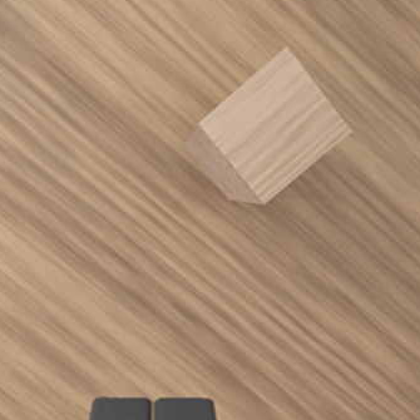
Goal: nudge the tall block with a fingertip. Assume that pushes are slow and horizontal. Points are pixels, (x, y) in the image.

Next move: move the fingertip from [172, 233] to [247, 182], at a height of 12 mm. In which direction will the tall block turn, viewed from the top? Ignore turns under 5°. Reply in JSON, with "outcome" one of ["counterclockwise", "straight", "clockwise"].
{"outcome": "counterclockwise"}

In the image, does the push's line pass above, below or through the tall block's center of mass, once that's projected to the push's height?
Below it
